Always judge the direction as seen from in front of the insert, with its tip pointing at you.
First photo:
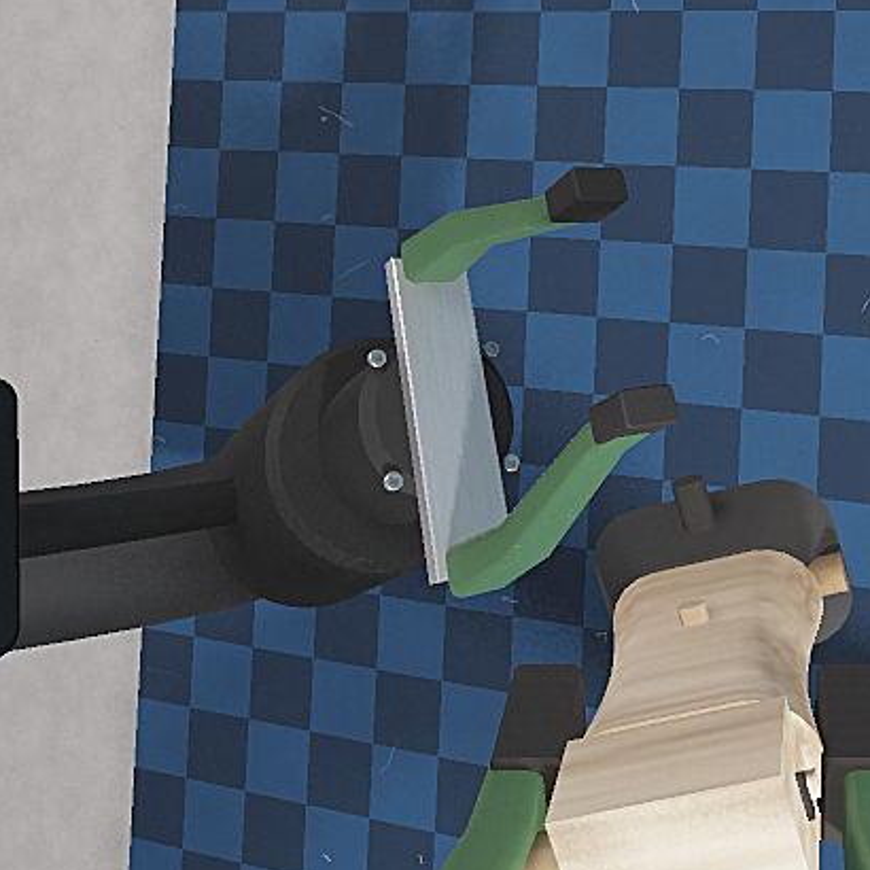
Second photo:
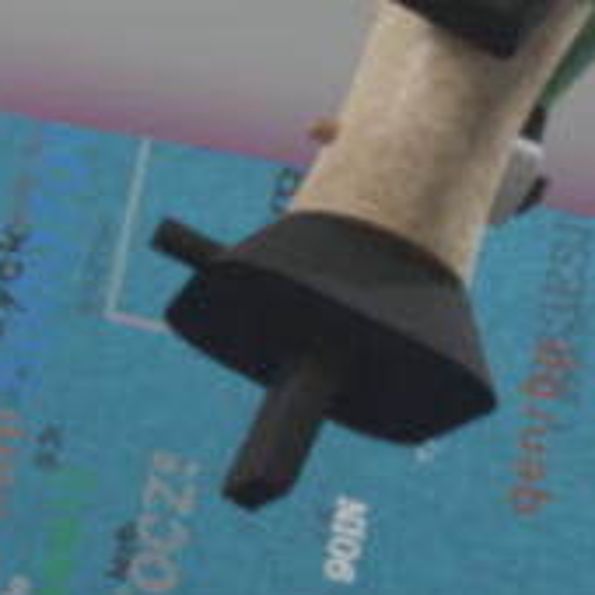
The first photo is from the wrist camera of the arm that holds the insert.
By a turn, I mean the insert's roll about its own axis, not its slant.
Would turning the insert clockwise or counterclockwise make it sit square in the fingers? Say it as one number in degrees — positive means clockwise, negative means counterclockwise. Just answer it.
-15
